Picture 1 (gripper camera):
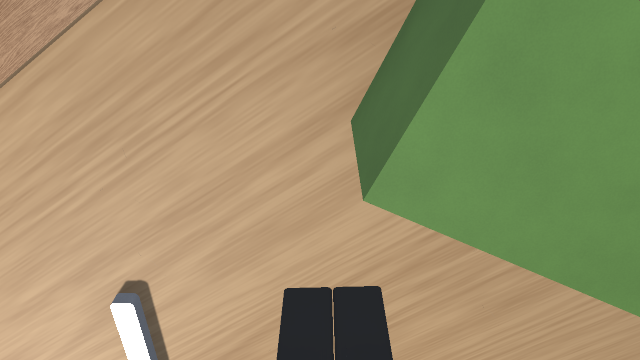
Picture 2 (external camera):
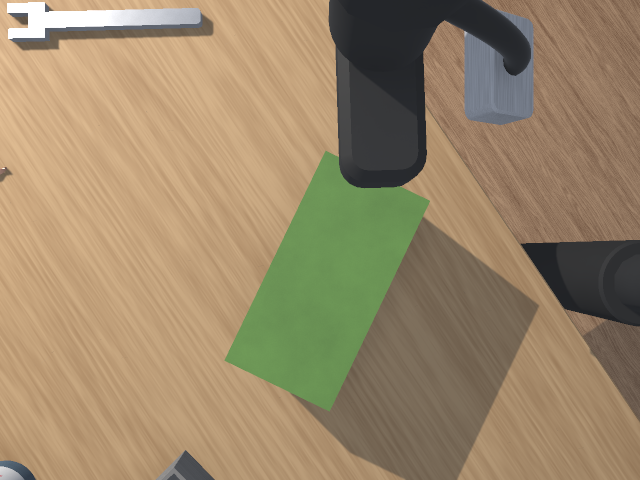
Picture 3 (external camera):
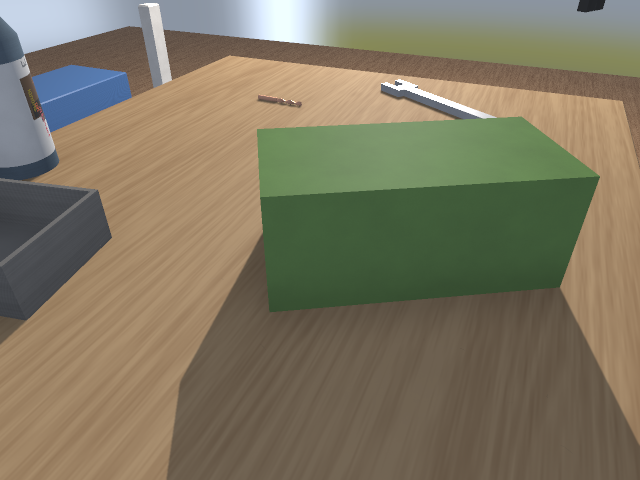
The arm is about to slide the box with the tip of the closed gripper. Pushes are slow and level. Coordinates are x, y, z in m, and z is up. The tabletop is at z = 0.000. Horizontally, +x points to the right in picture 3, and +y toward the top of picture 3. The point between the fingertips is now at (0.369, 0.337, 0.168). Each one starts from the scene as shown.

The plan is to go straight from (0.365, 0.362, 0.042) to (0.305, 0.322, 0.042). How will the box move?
It slides along with almost no turn.

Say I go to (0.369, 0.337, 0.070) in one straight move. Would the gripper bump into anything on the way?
No
